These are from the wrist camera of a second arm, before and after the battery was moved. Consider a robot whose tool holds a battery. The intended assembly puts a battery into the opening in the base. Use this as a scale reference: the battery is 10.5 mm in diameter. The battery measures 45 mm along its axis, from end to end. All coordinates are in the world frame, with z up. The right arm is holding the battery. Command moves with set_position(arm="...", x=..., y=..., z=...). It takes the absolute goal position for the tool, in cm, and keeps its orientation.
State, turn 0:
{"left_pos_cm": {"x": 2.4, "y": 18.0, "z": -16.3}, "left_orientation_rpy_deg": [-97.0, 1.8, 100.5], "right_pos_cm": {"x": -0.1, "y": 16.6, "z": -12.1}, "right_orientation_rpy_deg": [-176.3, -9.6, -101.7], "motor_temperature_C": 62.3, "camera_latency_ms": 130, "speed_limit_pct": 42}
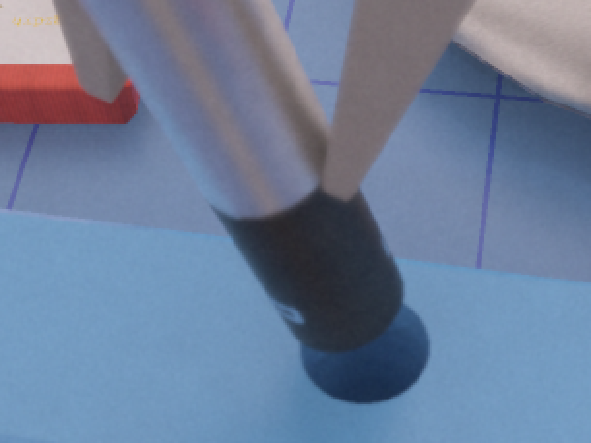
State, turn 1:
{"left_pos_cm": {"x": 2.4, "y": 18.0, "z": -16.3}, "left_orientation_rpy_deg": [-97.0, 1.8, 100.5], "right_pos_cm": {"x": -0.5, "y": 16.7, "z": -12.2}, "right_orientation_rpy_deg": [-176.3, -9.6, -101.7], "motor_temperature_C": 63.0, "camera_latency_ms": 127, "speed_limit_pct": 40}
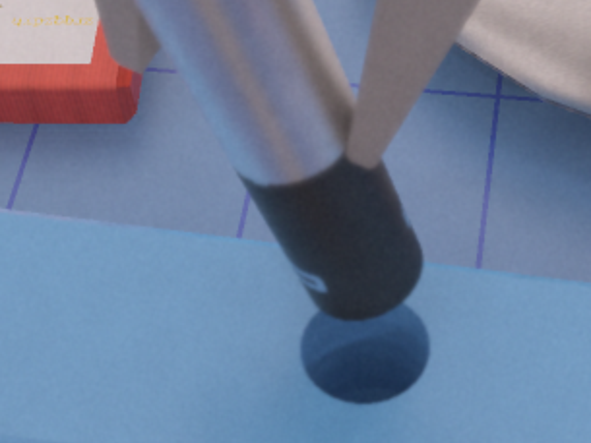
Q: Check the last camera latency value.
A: 127 ms
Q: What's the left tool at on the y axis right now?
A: 18.0
